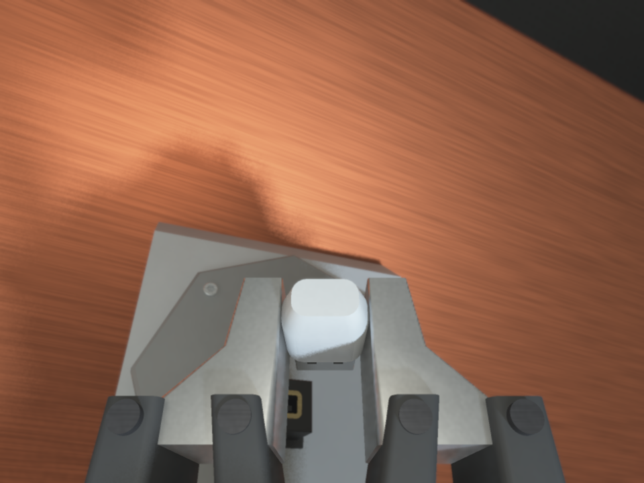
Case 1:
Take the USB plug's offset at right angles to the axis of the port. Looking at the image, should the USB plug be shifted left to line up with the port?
Yes

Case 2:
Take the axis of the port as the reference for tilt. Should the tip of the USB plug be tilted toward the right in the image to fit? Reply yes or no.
no

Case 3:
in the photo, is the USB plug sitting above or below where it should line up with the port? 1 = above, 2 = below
1

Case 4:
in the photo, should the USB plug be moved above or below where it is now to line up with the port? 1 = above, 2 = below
2

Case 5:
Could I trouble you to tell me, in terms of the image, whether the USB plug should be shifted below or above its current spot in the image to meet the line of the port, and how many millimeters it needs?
Below, 2 mm
